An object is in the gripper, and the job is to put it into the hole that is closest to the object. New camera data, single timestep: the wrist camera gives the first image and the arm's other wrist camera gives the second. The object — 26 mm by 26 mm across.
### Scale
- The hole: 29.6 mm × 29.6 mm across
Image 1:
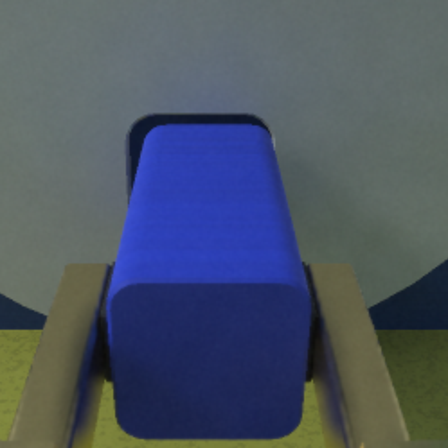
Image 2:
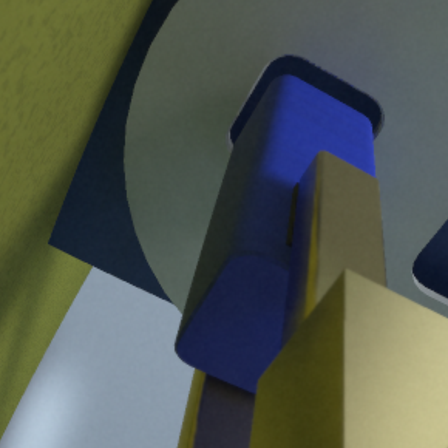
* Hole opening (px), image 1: [200, 183]
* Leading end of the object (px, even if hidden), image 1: [208, 183]
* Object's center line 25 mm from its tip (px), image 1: [208, 233]
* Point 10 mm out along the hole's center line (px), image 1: [199, 200]
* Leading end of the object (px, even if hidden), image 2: [301, 139]
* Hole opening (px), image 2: [303, 129]
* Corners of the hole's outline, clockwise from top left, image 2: [279, 46], [392, 111], [325, 204], [219, 149]
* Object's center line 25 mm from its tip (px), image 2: [294, 194]
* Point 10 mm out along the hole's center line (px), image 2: [301, 149]
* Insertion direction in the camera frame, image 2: [0.00, -0.58, 0.82]
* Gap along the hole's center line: 1.7 mm
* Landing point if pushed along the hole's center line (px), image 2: [301, 136]
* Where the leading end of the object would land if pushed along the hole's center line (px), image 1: [208, 181]

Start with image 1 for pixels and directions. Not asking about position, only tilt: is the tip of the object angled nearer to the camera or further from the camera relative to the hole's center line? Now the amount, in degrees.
0 degrees

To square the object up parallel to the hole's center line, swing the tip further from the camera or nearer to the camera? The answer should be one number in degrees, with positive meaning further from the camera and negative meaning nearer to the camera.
0

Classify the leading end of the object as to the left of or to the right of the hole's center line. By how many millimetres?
1.7 mm right

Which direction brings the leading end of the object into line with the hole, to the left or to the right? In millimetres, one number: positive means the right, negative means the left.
-1.7

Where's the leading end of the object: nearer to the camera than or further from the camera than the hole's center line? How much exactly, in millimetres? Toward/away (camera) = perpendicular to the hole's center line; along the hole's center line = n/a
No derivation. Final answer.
0.5 mm nearer

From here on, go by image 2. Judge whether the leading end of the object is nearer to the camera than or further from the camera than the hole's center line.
Further
